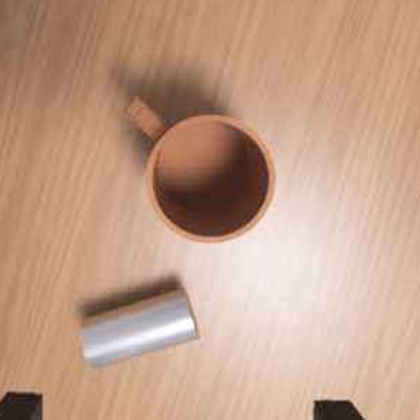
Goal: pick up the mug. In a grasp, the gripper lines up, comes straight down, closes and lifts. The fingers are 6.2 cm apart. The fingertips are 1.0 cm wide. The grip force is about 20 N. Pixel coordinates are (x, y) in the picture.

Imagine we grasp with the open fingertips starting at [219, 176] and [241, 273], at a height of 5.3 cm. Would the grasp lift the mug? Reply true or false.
true
